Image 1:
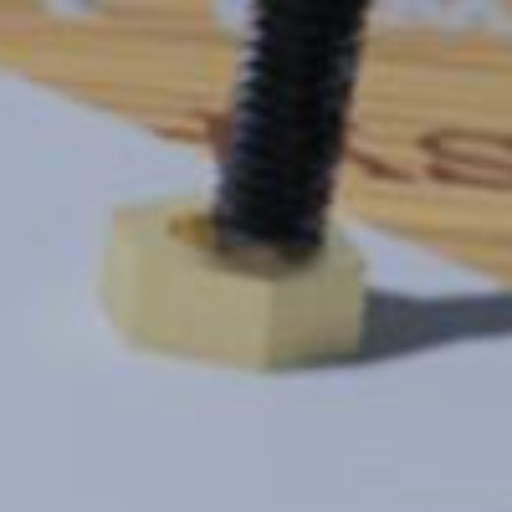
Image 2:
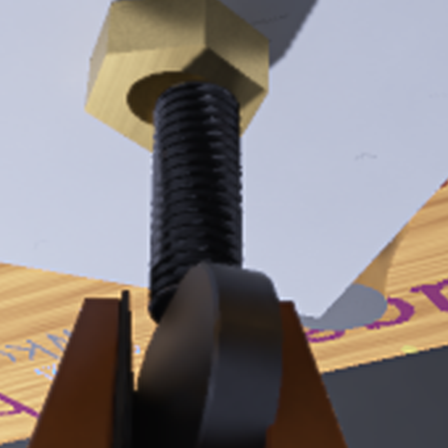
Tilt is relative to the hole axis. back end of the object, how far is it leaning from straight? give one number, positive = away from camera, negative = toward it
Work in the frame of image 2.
-5°
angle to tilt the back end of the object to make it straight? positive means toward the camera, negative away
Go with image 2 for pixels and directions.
-5°
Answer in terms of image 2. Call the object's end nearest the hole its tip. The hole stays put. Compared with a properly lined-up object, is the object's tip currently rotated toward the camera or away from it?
The tip is rotated 5° away from the camera.
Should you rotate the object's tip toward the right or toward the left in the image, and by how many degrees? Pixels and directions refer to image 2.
Toward the right, 2°
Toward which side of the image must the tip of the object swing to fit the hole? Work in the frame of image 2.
Right
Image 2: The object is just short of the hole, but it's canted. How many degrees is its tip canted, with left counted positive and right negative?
+2°
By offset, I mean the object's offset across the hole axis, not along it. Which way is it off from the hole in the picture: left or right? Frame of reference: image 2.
Right
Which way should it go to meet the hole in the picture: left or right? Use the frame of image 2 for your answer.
Left
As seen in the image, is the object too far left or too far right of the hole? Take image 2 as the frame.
Too far right
